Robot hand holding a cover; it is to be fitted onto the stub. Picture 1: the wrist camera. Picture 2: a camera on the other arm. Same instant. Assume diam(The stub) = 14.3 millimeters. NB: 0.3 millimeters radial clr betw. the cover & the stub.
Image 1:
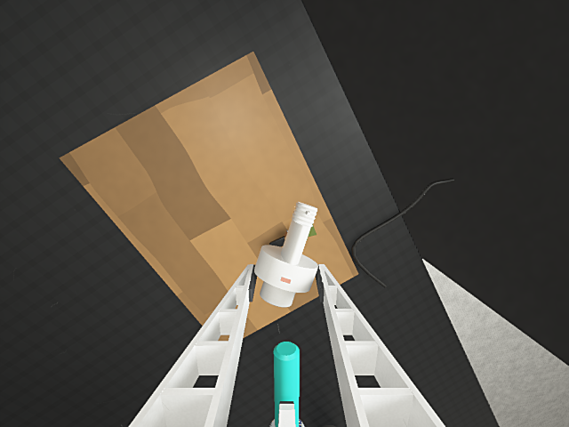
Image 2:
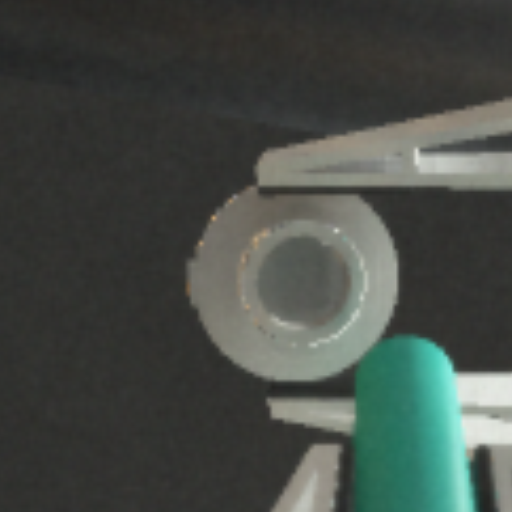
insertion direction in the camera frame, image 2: [0.04, 0.26, -0.97]
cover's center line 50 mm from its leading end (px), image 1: (302, 218)
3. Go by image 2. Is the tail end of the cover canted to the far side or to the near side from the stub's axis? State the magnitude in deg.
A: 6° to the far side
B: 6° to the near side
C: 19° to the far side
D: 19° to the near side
C
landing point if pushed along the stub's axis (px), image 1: (276, 330)
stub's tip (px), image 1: (286, 348)
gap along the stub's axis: 21.5 mm
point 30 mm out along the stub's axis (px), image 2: (398, 295)
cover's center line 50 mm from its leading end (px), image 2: (281, 268)
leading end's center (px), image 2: (304, 282)
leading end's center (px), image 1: (275, 298)
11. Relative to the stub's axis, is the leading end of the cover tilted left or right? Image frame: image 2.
right
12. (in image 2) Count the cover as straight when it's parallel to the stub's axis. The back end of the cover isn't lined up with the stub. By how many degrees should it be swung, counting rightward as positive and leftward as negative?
+7°
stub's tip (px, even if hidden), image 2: (404, 376)
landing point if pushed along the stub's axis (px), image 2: (297, 340)
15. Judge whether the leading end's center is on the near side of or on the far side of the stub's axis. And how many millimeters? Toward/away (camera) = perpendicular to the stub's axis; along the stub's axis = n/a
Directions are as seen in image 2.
near side, 5.5 mm
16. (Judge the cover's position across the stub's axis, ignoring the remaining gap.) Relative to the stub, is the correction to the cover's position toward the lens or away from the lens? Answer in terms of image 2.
Away from the lens
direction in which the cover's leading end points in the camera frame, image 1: [-0.31, 0.95, 0.09]
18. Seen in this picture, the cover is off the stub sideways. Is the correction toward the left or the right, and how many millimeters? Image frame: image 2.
Toward the right, 15.4 mm
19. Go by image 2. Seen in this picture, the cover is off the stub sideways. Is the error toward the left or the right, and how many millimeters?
Toward the left, 15.4 mm
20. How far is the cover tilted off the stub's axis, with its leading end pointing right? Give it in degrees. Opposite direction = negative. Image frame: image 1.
-19
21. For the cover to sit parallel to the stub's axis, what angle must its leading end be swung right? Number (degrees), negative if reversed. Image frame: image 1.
19
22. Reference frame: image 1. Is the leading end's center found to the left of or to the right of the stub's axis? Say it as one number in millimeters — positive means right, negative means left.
-5.9
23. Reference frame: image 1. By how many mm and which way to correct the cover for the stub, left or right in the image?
5.9 mm right
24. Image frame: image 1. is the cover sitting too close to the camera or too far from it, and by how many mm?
too far from the camera, 15.3 mm
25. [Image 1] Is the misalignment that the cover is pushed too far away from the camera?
Yes
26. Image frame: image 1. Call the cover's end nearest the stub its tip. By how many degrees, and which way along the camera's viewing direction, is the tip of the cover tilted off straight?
8° toward the camera
